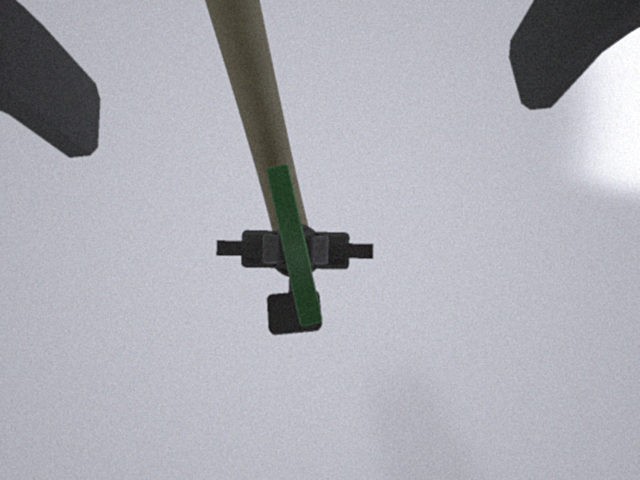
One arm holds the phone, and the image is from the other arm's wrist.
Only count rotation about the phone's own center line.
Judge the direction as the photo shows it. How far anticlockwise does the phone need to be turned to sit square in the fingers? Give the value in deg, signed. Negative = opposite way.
-14
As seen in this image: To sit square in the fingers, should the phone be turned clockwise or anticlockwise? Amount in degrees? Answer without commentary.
Clockwise, 14°
